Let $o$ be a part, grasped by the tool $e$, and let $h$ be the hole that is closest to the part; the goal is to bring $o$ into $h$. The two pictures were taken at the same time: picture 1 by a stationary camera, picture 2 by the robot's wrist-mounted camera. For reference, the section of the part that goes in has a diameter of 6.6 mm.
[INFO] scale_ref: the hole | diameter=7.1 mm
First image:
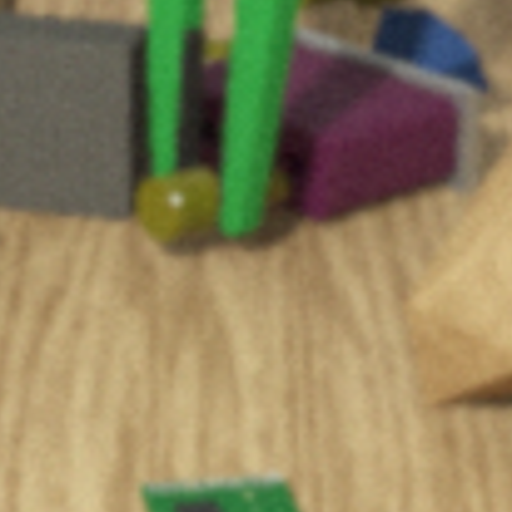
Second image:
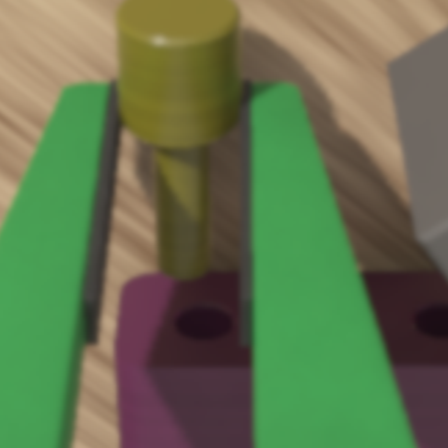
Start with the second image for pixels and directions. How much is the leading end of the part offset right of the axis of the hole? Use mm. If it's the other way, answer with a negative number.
-2.3
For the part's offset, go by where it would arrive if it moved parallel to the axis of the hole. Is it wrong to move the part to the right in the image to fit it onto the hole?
No
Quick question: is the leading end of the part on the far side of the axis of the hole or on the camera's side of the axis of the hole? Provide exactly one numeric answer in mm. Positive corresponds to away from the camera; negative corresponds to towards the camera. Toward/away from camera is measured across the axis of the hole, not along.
+2.2
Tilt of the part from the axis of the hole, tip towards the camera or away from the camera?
away
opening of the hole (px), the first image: [294, 165]
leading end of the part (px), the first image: [277, 185]
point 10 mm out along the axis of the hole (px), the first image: [260, 176]
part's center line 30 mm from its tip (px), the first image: [170, 207]
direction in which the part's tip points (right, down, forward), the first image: [0.75, -0.09, 0.65]
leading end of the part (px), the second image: [183, 262]
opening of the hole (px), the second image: [204, 321]
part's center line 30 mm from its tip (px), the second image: [178, 42]
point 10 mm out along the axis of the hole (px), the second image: [202, 250]
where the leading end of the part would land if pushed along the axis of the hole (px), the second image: [185, 311]
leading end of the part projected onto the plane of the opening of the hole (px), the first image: [302, 177]
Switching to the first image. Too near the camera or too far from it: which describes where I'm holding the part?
Too near the camera.
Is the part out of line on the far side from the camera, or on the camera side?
On the camera side, 1.1 mm.
